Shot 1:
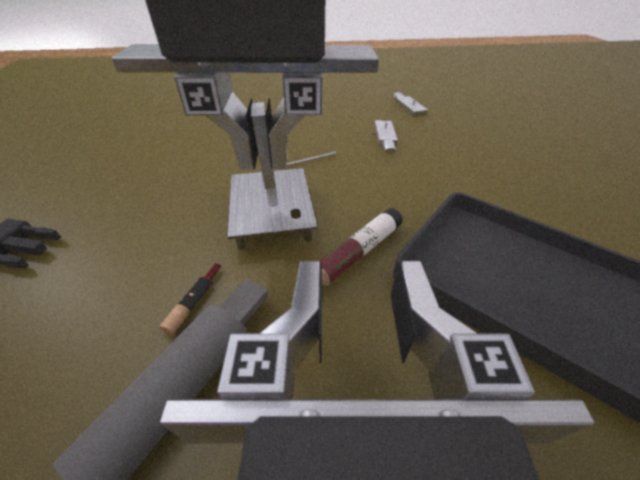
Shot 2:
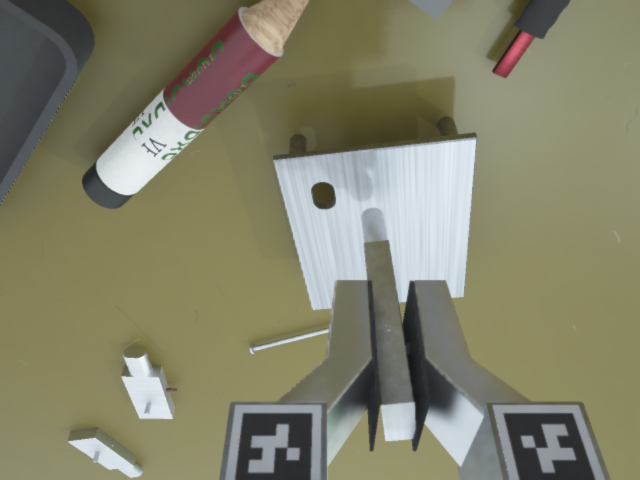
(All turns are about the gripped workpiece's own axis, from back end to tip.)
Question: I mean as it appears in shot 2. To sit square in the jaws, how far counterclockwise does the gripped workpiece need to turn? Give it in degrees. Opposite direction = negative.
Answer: -7.6
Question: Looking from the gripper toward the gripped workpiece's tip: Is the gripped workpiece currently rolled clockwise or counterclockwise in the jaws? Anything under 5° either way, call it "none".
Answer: counterclockwise
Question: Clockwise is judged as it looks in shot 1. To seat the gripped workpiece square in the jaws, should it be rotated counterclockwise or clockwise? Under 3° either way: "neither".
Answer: clockwise
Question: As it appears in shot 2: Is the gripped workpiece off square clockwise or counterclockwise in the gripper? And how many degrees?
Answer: counterclockwise, 7.6°
